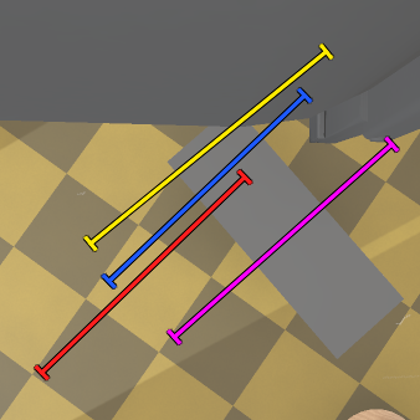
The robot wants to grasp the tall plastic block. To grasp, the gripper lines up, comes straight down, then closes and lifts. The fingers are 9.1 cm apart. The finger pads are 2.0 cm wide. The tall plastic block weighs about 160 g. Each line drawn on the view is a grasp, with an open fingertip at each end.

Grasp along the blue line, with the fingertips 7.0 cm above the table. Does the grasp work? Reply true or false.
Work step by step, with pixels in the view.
Open fingertips: [109, 281] and [304, 95]
Way in: clear.
The fingers overlap it by 4.4 cm from their tips.
Width at the pads: 2.3 cm
Once gripped, the pads press on it head-on.
Weight: about 160 g
Center of mass: [267, 219], 2.3 cm horizontally from the middle of where it's gripped
The pads can hold that.
Answer: true
